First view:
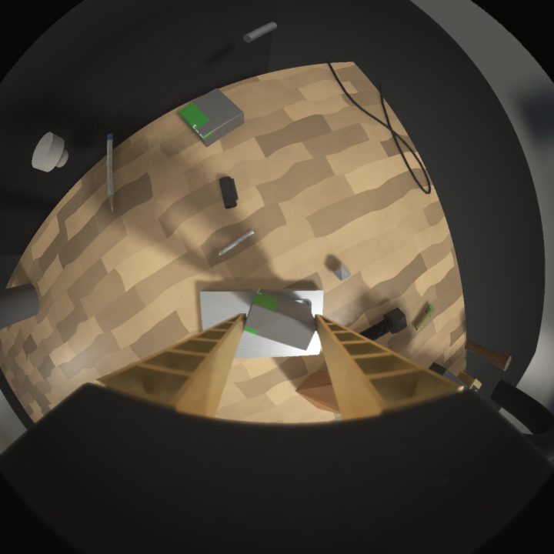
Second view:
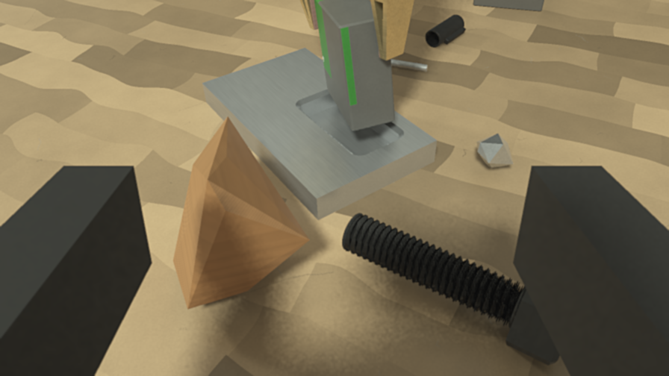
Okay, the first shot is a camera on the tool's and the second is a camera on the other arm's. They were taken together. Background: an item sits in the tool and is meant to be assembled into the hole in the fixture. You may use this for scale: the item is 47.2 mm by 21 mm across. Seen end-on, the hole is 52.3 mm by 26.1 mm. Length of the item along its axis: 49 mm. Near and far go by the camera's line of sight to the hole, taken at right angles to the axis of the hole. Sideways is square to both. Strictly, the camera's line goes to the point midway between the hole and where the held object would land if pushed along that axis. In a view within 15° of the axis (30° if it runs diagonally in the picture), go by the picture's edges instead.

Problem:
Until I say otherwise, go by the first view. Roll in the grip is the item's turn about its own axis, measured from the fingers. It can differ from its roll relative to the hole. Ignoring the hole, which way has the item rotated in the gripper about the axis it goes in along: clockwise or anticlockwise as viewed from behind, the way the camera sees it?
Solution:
clockwise
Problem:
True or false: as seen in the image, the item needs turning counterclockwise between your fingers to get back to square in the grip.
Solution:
True
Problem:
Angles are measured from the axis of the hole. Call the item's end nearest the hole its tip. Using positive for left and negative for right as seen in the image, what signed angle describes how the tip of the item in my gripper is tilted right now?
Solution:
-8°
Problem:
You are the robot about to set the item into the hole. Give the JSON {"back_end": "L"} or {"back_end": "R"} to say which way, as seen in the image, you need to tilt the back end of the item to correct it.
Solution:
{"back_end": "R"}
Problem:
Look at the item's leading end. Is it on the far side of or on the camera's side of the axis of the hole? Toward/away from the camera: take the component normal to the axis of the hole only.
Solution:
camera's side
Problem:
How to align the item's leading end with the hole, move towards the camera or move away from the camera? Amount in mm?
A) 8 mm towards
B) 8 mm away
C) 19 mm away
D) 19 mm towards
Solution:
B
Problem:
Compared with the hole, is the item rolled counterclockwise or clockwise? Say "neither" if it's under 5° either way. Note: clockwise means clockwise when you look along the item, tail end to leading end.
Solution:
clockwise
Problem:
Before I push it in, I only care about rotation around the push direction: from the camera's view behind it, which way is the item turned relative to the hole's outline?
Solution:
Clockwise
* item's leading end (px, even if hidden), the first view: [280, 307]
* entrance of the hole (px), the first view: [281, 315]
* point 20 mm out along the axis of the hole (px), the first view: [285, 322]
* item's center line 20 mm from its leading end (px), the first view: [280, 314]
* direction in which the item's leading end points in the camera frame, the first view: [0.02, -0.15, 0.99]
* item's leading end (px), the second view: [359, 104]
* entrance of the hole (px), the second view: [347, 118]
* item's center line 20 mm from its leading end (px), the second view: [355, 67]
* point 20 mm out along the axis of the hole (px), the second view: [347, 82]
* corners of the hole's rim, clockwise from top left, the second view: [296, 103], [338, 86], [403, 134], [358, 154]
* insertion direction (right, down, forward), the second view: [0.03, 0.75, 0.66]
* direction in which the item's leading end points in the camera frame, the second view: [0.13, 0.80, 0.59]
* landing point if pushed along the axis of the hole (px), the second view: [359, 110]
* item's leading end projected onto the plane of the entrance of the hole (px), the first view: [280, 306]
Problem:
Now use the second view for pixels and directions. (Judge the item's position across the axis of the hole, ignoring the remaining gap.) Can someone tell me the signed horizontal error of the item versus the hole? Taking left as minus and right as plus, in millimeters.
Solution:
+6 mm
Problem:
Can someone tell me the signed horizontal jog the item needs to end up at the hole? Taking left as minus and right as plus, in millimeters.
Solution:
-6 mm
